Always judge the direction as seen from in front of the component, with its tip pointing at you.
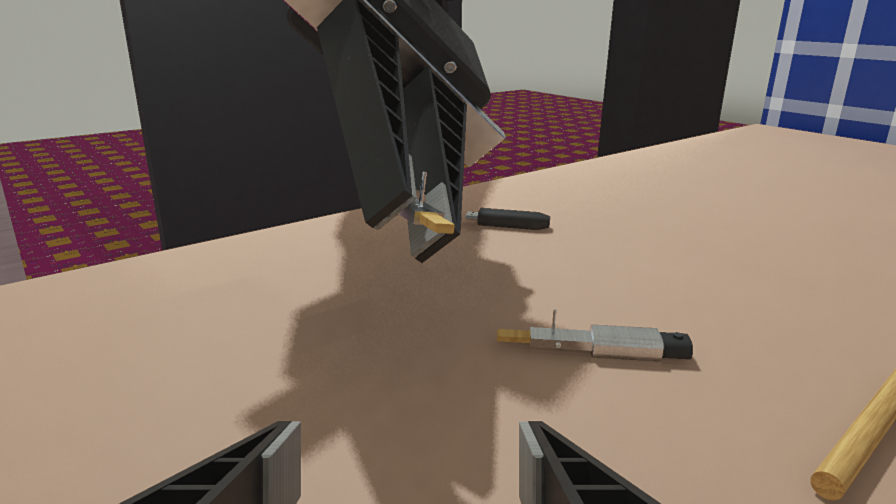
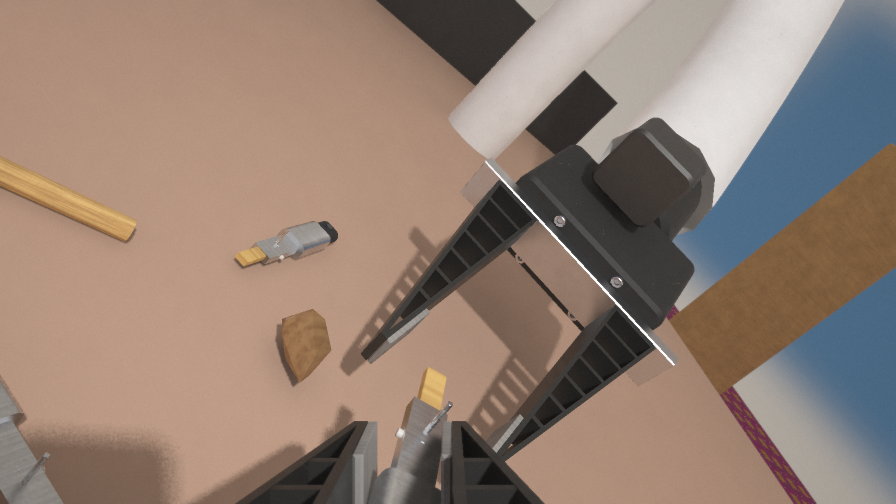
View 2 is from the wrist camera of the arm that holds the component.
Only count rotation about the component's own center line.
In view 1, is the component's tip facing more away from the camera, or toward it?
Toward
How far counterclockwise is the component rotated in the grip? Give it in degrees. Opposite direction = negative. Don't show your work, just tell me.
31.6
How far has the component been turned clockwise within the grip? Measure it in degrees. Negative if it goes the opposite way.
-31.6
